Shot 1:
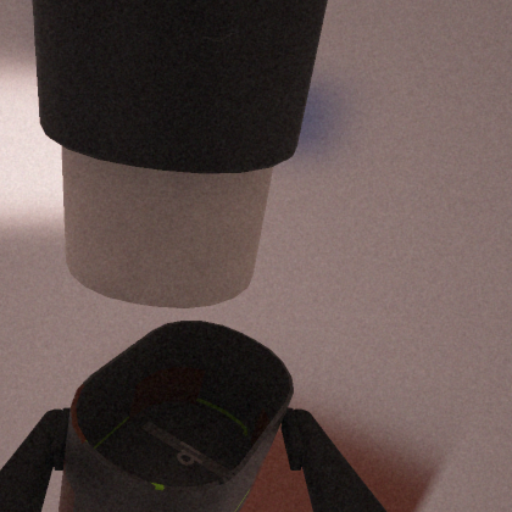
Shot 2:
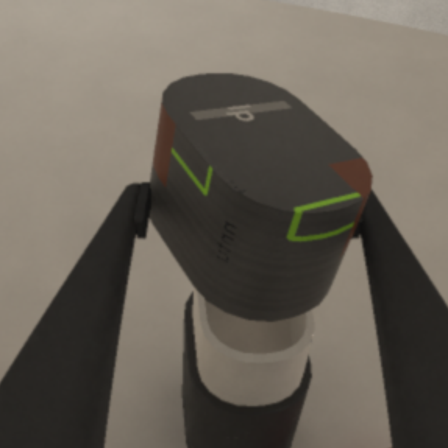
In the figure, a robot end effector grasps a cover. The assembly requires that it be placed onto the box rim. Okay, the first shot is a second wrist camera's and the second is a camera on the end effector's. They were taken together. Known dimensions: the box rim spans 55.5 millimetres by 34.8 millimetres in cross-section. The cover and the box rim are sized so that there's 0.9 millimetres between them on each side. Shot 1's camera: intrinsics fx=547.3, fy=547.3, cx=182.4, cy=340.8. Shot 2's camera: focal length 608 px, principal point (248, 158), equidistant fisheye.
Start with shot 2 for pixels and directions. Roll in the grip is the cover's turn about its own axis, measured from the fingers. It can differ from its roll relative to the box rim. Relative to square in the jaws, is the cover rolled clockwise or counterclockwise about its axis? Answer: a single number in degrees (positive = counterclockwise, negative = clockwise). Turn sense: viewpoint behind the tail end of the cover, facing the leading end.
31

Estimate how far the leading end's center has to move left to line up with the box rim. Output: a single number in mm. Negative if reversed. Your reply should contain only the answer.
-7

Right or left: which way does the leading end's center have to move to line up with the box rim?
Right

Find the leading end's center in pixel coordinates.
(236, 238)

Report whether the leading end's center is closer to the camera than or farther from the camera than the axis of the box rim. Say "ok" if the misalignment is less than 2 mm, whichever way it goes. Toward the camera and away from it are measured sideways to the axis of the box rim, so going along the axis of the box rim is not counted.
Closer

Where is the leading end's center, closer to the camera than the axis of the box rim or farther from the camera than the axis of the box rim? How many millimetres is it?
Closer, 11 mm

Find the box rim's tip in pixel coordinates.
(252, 292)

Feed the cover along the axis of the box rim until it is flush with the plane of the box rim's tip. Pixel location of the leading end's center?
(227, 316)

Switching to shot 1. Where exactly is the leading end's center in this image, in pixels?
(192, 389)

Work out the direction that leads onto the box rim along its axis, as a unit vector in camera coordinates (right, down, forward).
[0.09, -0.81, -0.58]

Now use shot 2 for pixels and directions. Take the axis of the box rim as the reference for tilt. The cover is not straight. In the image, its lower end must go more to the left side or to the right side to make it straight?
right

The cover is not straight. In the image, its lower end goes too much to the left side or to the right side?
left

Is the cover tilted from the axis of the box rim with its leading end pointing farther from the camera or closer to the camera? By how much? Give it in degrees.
Closer, 1°

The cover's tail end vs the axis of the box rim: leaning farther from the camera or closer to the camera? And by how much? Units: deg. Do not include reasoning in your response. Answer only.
Farther, 1°

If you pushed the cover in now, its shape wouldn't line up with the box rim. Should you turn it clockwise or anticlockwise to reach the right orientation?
Turn it clockwise.

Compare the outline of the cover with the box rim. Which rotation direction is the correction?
Clockwise

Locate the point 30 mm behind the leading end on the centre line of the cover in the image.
(260, 145)

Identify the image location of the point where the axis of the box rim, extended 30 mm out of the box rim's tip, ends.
(262, 220)

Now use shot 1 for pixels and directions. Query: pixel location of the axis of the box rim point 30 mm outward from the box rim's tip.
(160, 352)

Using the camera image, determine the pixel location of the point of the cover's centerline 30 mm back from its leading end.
(167, 476)

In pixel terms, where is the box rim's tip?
(170, 235)

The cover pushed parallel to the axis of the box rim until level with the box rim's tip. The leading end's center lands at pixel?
(208, 262)
